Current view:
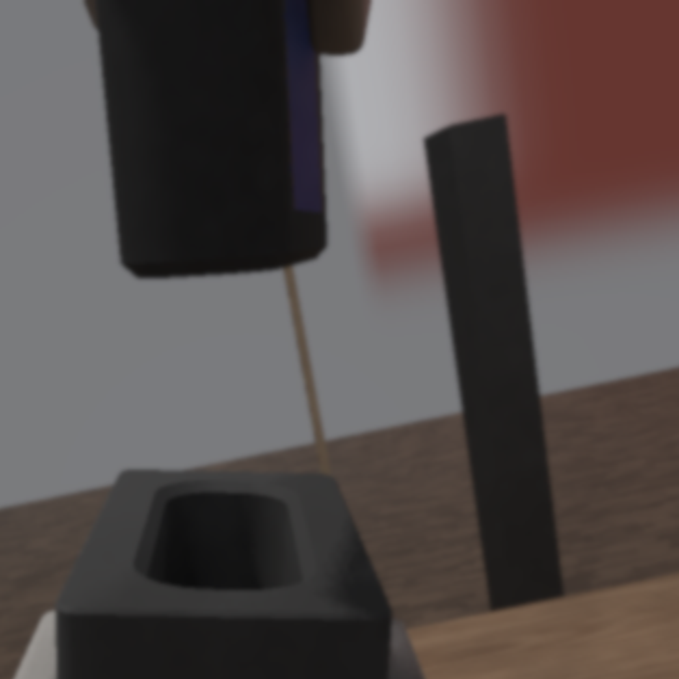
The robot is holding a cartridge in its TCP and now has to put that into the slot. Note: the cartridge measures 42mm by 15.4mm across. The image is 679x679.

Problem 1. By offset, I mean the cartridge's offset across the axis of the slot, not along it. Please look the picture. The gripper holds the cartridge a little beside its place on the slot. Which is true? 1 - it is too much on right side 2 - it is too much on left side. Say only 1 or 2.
1

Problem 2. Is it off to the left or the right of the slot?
right

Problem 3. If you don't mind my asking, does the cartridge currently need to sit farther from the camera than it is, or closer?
farther

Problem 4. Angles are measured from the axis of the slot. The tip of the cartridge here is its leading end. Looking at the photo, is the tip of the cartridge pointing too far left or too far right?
It's pointing too far right.
